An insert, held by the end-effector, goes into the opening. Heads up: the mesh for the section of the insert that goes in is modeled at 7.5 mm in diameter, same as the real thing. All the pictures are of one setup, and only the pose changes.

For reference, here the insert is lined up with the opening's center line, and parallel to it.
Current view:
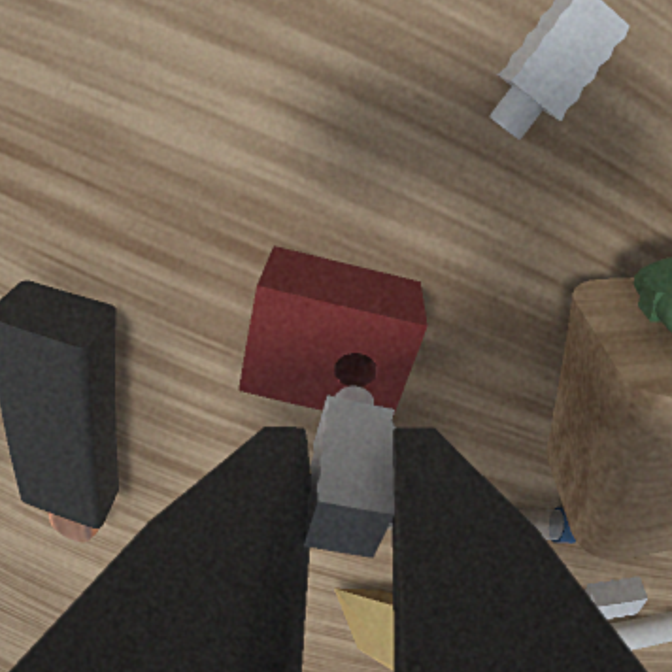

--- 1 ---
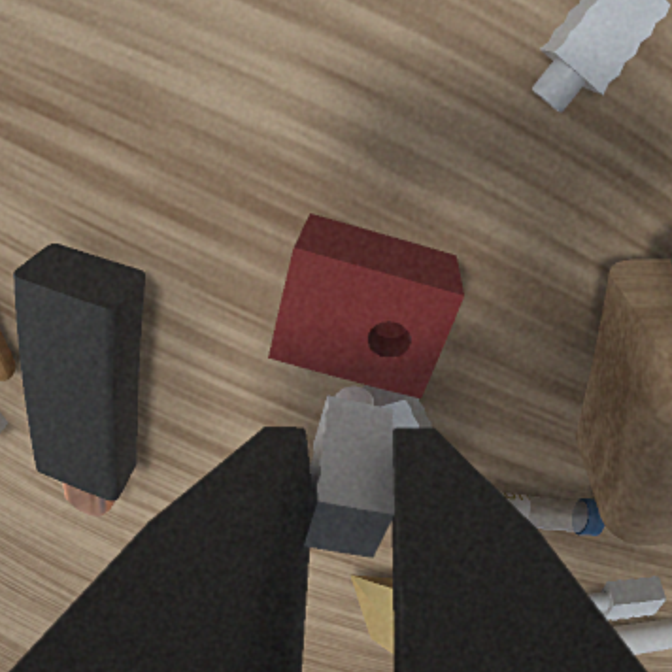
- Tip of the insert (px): (354, 401)

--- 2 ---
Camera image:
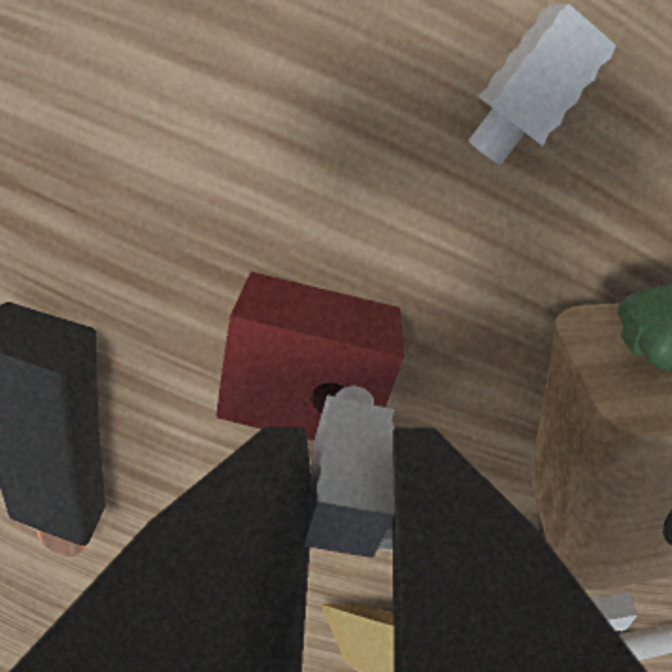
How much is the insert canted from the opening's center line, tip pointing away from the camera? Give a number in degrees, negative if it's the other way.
0.0
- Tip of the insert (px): (354, 401)

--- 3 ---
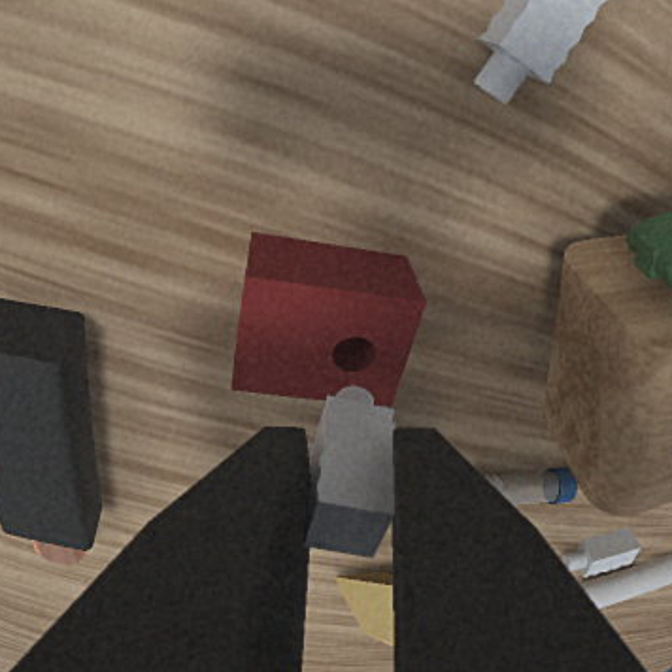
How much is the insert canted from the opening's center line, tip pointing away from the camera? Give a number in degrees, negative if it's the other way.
3.7
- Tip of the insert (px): (354, 401)

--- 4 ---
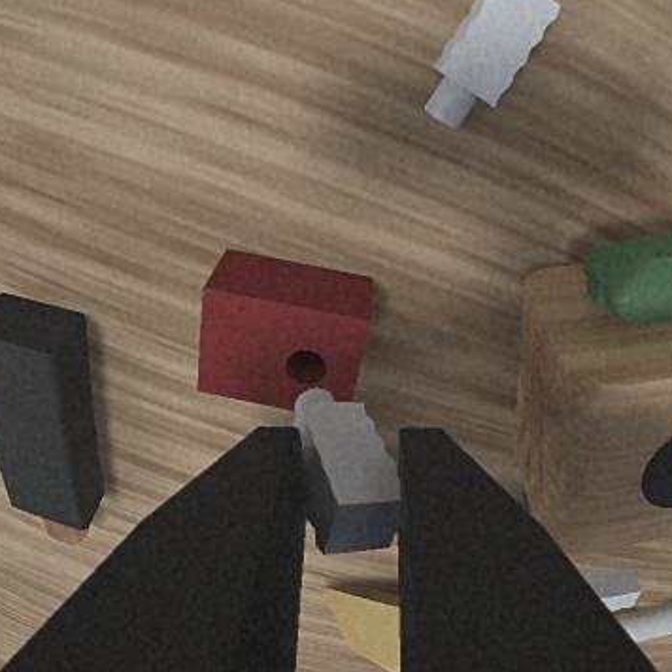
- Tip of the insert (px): (313, 403)

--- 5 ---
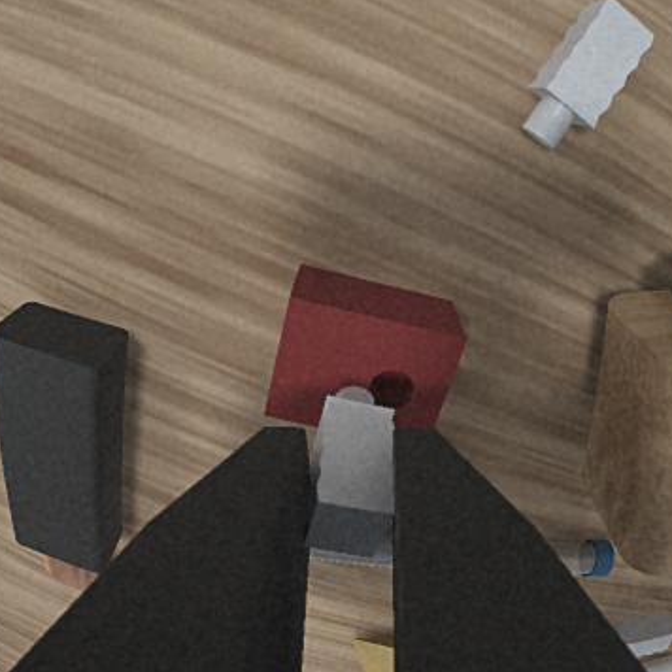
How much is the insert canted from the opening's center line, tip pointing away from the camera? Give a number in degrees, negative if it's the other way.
-6.7
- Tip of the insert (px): (354, 401)

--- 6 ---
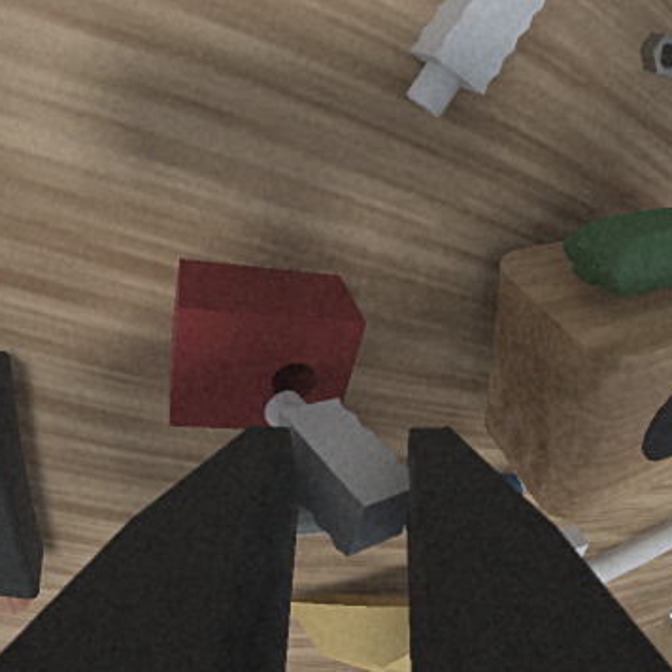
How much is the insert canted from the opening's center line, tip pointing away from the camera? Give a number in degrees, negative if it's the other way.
-4.8
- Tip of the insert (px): (282, 406)

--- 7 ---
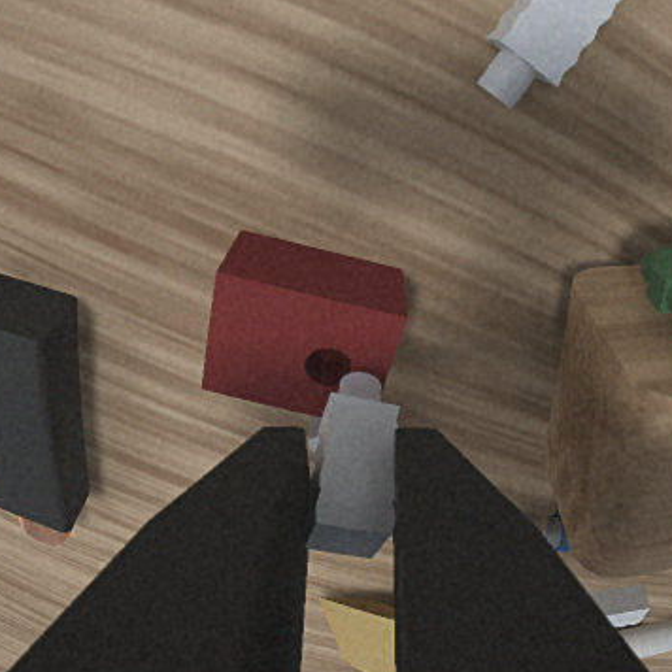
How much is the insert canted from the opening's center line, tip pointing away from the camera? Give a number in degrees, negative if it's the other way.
-14.5
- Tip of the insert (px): (360, 384)
